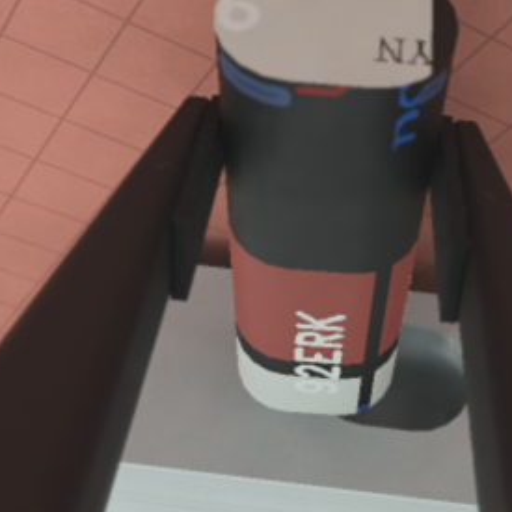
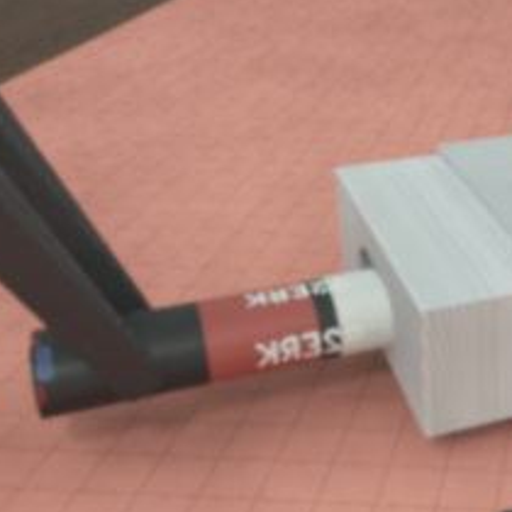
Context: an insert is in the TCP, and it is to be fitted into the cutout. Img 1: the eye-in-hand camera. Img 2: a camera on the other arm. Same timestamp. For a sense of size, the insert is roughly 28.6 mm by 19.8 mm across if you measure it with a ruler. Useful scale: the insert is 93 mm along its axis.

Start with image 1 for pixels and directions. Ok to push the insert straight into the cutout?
No. Twist the insert 3° clockwise, as seen from its tail end. Shift the insert 14.2 mm to the right. Then slide it straight in.
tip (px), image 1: (316, 361)
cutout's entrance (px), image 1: (392, 373)
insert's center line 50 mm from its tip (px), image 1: (325, 216)
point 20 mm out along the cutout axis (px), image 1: (403, 324)
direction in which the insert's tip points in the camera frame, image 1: [-0.07, 0.62, 0.78]
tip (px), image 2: (380, 306)
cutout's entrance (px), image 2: (370, 284)
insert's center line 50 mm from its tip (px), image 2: (207, 340)
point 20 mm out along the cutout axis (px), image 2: (306, 296)
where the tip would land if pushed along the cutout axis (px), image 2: (381, 306)
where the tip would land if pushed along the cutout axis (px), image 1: (316, 362)
